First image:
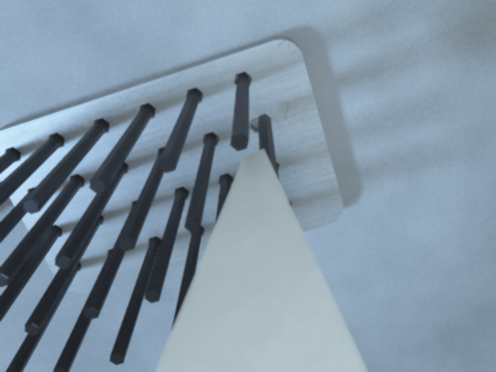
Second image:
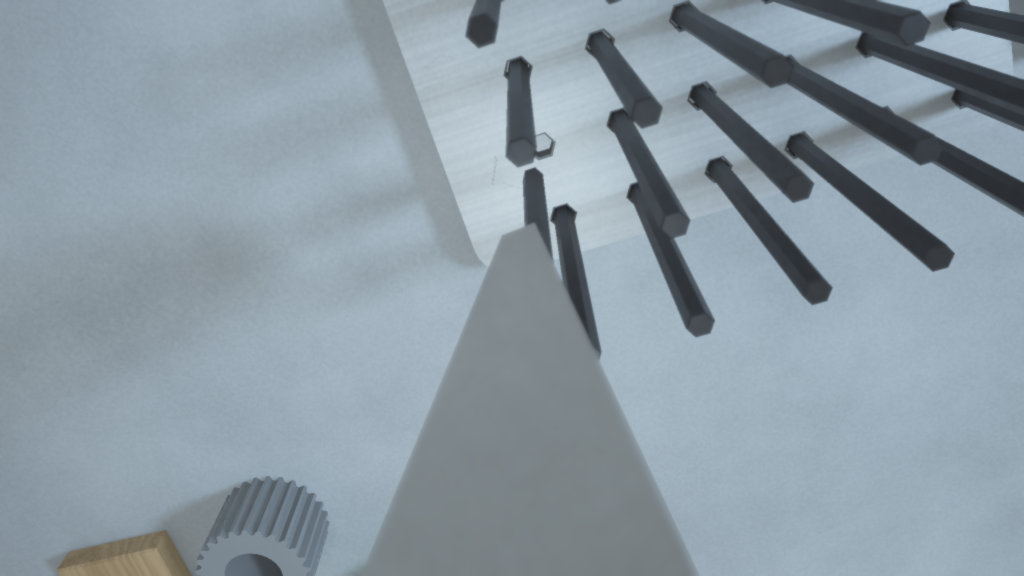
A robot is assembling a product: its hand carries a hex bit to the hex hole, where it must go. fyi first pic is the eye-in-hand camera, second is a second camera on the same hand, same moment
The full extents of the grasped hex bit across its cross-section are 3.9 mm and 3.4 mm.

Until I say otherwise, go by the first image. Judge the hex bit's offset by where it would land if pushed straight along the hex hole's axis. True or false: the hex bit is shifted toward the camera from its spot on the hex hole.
True

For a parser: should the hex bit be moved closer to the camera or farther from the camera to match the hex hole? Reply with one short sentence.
It should be moved farther from the camera.

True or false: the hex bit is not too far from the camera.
True

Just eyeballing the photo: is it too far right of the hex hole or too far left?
It's too far right.

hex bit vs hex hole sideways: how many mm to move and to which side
2.0 mm, left
